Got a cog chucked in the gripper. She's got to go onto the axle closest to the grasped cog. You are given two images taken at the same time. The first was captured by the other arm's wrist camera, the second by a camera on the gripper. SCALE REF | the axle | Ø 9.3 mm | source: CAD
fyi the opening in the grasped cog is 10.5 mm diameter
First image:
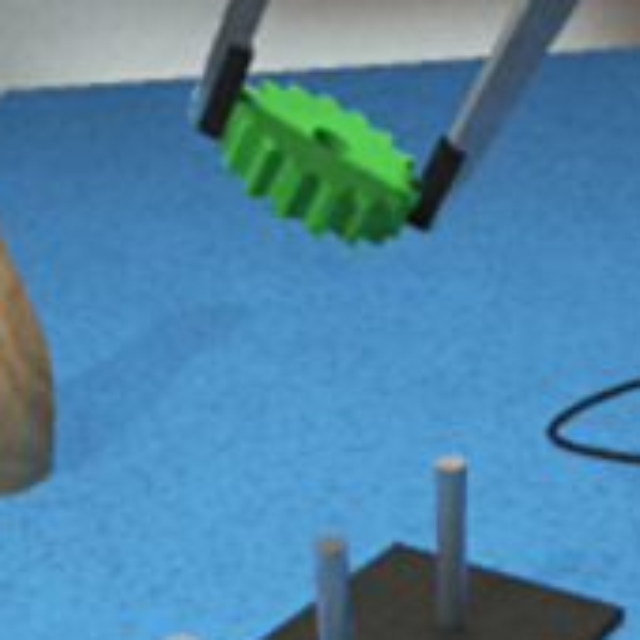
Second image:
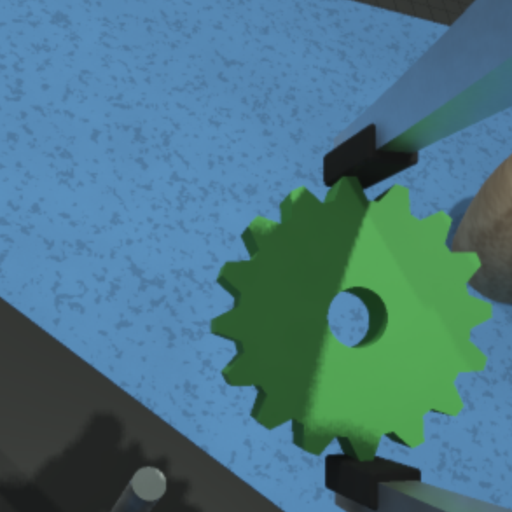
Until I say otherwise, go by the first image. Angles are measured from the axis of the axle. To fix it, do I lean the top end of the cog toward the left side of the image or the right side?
Left side

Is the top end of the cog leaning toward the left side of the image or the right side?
Right side

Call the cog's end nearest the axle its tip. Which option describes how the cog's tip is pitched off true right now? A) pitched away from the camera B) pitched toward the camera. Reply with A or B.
A

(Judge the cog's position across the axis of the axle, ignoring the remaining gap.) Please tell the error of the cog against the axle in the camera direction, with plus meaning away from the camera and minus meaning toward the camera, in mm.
+14.2 mm

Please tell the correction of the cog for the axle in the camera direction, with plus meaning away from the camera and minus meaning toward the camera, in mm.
-14.2 mm

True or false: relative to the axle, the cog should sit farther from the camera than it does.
False
